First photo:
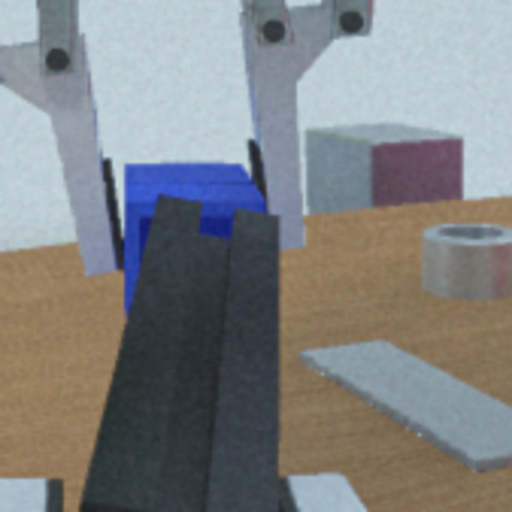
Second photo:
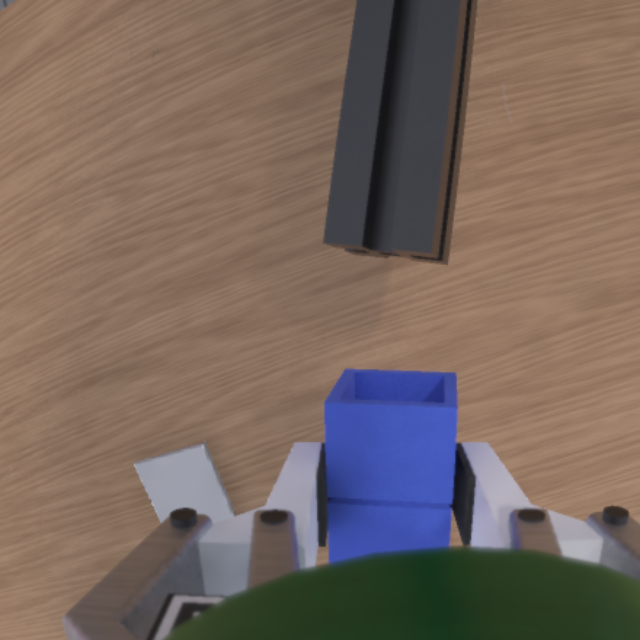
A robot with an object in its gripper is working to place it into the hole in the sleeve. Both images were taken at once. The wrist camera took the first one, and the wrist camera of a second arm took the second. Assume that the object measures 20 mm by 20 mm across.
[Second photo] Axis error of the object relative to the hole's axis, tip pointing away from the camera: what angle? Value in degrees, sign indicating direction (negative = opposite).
-9
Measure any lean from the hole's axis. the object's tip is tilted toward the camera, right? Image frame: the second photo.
yes
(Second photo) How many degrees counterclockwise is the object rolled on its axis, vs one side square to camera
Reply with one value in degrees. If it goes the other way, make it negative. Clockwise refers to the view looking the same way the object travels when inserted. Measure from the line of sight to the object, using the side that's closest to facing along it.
-14
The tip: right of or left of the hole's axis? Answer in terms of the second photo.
Left
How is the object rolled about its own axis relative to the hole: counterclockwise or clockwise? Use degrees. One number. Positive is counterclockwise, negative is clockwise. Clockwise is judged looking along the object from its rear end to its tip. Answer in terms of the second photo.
-9
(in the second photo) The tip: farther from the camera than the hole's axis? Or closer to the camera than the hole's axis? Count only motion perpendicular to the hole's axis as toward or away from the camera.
Closer
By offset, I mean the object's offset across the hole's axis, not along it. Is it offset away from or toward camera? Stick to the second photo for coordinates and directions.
Toward
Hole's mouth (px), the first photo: (194, 270)
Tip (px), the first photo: (208, 260)
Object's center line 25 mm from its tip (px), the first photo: (200, 323)
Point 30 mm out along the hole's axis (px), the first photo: (203, 310)
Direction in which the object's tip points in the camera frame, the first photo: [0.14, -0.50, 0.85]
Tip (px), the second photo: (389, 254)
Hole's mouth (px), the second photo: (395, 386)
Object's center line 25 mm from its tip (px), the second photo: (404, 131)
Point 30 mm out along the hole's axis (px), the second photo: (397, 246)
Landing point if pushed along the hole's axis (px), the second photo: (388, 397)
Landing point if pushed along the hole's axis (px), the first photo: (199, 227)
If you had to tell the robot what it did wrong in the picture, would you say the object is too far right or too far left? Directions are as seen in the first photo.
I'd say it's too far right.
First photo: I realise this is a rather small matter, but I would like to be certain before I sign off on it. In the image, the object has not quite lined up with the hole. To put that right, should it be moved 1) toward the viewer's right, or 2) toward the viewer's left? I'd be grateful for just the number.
2
